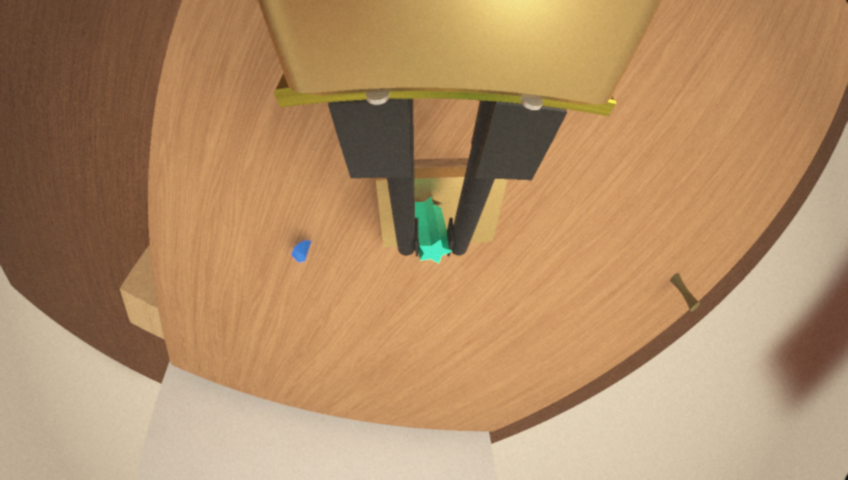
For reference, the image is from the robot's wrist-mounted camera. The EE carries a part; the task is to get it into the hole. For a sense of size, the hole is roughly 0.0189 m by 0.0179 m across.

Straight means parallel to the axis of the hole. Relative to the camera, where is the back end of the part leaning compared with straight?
Toward the camera

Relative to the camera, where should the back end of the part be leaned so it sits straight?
Away from the camera

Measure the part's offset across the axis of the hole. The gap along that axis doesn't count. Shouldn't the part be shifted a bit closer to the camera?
No
